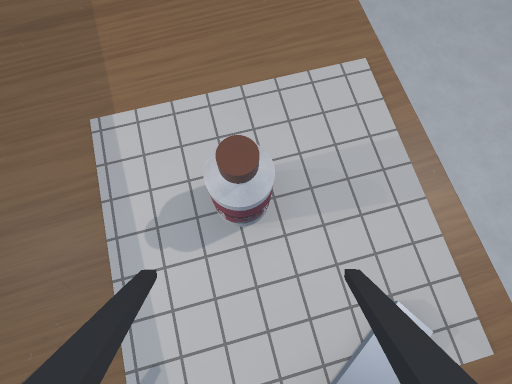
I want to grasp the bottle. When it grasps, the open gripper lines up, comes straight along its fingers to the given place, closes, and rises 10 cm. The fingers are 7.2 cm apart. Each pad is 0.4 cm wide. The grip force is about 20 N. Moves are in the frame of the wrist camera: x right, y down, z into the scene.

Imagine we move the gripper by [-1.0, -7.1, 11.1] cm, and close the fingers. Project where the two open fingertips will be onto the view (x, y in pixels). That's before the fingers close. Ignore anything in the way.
[190, 136] and [289, 137]

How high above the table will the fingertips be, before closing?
8.4 cm

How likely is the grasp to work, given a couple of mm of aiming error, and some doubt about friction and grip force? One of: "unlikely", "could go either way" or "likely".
could go either way

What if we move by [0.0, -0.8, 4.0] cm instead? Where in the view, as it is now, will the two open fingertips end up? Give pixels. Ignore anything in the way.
[181, 236] and [322, 236]

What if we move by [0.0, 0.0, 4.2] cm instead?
[182, 252] and [321, 252]
